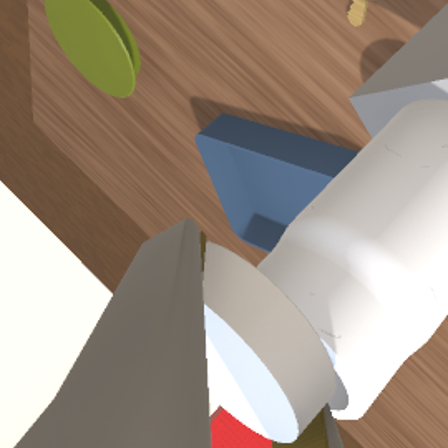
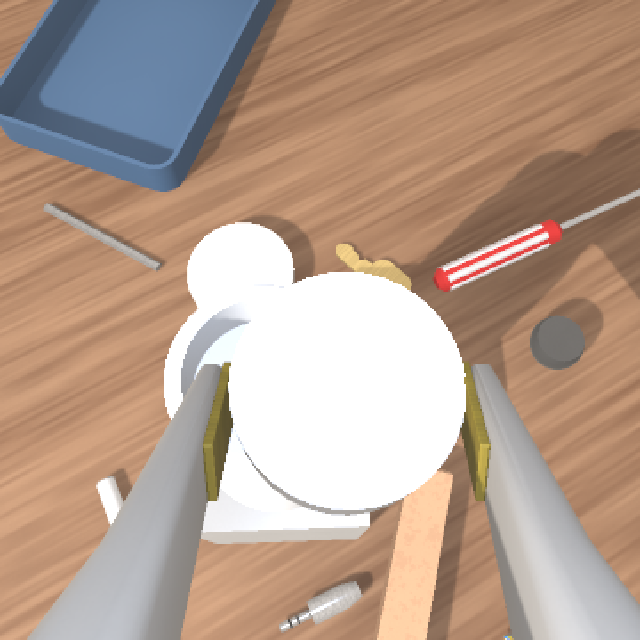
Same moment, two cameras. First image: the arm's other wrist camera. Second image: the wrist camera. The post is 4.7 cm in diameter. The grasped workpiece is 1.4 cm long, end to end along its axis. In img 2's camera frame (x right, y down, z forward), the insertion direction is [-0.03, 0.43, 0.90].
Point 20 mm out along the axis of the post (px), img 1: (241, 415)
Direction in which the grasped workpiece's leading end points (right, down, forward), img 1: [0.67, -0.58, 0.47]
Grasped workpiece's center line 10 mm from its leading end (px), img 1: (226, 348)
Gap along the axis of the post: 5.3 mm
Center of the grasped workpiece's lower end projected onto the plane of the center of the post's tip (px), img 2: (343, 401)
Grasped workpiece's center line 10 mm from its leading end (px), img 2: (347, 387)
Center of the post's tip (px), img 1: (290, 358)
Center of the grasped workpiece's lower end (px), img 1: (253, 321)
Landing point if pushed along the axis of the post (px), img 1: (266, 306)
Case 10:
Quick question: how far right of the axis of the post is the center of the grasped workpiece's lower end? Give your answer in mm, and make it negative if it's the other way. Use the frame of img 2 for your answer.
+20.4
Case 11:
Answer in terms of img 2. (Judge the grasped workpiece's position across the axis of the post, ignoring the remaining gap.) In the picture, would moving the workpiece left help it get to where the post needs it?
Yes
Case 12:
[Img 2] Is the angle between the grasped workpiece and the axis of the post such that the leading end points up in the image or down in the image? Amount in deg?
0 degrees
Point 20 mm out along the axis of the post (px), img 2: (253, 351)
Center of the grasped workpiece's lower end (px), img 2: (344, 397)
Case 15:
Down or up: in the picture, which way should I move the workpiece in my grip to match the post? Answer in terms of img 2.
up
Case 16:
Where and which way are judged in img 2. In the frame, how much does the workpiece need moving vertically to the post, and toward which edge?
6.7 mm, toward the top edge
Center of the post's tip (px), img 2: (260, 373)
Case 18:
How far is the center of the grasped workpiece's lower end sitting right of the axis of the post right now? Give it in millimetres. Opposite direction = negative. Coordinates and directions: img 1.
-13.3
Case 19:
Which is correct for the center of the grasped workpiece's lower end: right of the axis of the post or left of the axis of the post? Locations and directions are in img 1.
Left
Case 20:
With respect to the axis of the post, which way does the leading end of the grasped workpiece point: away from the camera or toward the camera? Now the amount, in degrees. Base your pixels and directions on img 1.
1 degree away
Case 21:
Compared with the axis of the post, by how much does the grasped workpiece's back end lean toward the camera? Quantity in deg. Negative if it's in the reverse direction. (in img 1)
+1
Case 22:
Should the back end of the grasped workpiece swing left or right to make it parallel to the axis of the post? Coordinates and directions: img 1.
Right
